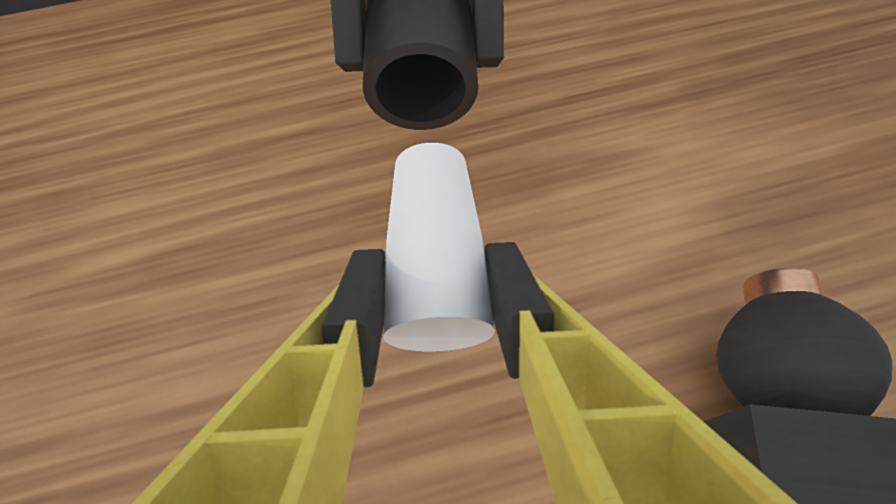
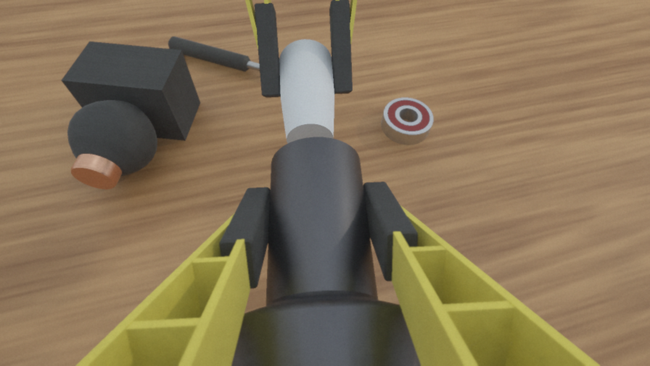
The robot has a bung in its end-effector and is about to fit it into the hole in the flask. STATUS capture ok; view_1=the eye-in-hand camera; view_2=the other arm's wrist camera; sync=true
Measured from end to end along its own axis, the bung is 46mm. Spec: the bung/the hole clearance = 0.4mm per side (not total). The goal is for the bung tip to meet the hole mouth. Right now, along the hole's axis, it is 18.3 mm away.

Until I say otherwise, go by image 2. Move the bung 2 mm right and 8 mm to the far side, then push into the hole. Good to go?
Not yet. That move goes the wrong way. Move the bung 2 mm right and 8 mm to the near side. Then push it straight in.
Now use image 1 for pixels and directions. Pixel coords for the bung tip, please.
(430,165)
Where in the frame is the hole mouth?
(420,90)
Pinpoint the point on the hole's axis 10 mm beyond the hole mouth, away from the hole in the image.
(421,119)
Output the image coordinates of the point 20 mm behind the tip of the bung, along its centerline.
(434,232)
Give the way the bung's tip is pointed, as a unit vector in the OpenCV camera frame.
[-0.06, -0.89, 0.46]
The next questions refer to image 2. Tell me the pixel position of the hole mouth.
(315,165)
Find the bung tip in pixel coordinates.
(310,139)
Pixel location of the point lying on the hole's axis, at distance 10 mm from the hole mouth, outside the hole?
(314,142)
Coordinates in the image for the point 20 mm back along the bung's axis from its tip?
(307,102)
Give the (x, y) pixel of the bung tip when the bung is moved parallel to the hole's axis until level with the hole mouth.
(311,178)
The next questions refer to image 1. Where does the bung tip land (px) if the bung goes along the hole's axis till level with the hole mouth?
(428,112)
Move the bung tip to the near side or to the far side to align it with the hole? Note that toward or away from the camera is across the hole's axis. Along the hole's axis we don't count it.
near side
